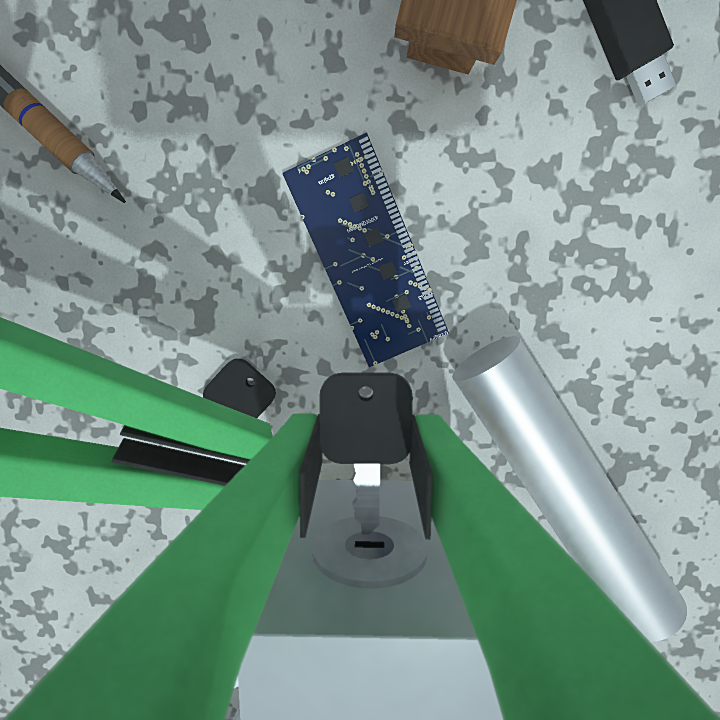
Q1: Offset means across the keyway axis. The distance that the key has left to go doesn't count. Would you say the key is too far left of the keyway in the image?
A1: Yes

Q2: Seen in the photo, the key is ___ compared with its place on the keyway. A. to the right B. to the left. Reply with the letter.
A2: B

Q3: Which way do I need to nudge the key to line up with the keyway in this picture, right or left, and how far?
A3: Right, 1.0 mm

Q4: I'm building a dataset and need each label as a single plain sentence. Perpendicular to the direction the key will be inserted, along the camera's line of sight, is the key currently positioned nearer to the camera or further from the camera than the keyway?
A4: It is positioned further from the camera.

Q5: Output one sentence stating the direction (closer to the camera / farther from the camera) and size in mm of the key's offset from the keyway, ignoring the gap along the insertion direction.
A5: The key is 3.2 mm farther from the camera.
